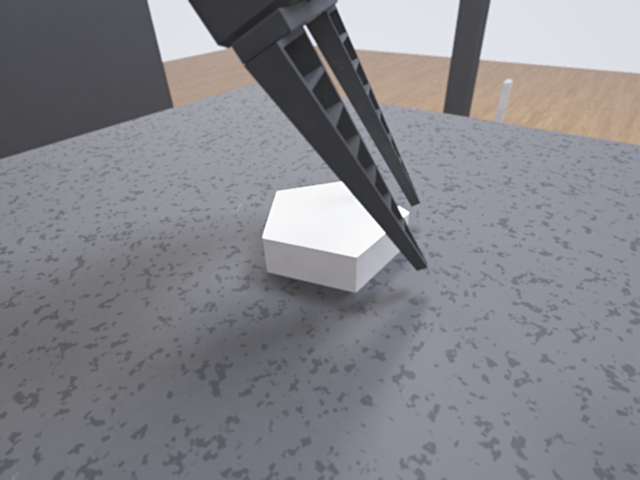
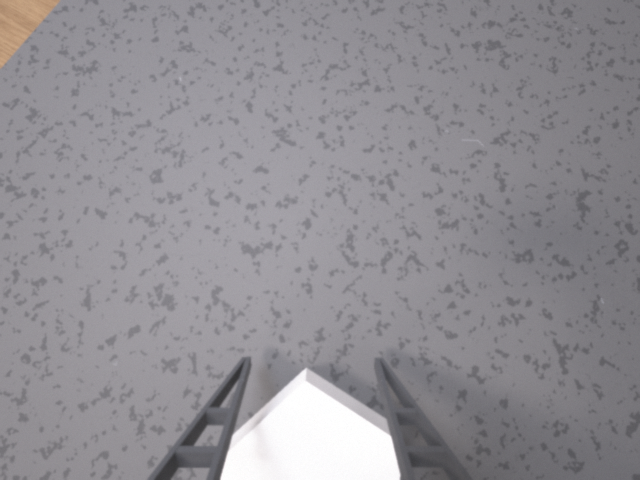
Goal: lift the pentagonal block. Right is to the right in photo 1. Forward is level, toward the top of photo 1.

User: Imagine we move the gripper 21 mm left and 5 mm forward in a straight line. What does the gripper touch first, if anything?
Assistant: The pentagonal block
